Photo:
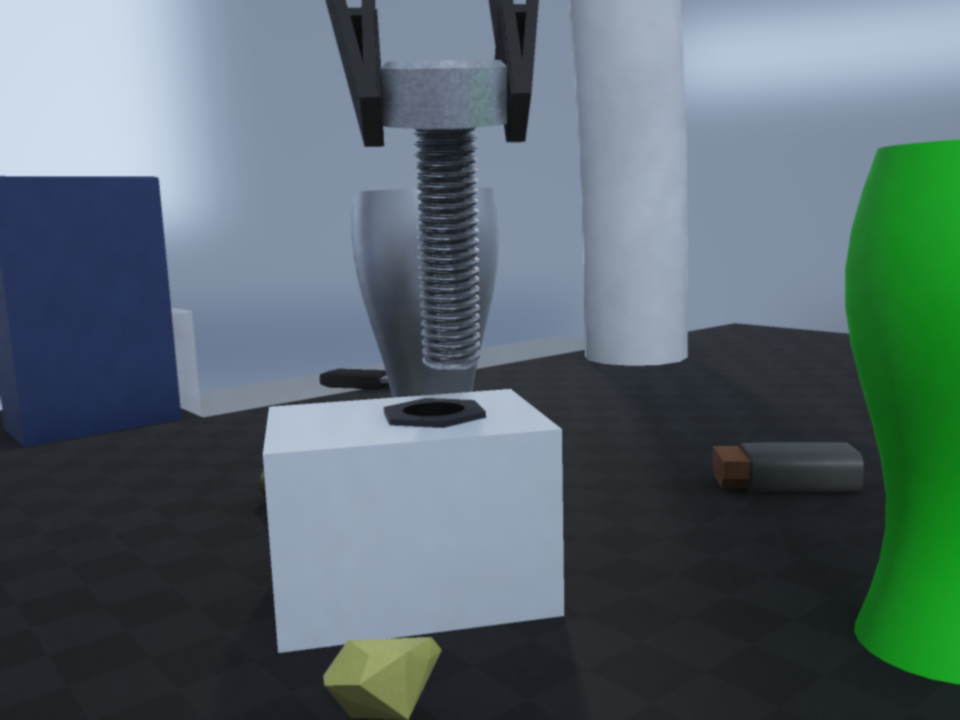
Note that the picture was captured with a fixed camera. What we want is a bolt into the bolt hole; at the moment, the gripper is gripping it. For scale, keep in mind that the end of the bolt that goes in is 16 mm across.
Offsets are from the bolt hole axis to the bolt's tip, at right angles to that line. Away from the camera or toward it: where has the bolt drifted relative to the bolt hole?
Away from it
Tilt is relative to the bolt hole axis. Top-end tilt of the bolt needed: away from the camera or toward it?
The top end needs tilting 10° away from the camera.
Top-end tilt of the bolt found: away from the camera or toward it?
The top end is tilted 10° toward the camera.
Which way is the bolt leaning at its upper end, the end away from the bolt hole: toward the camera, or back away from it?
Toward the camera
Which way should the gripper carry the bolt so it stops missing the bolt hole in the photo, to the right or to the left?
It should carry it to the left.
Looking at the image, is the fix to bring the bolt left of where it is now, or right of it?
The fix is to bring it left.
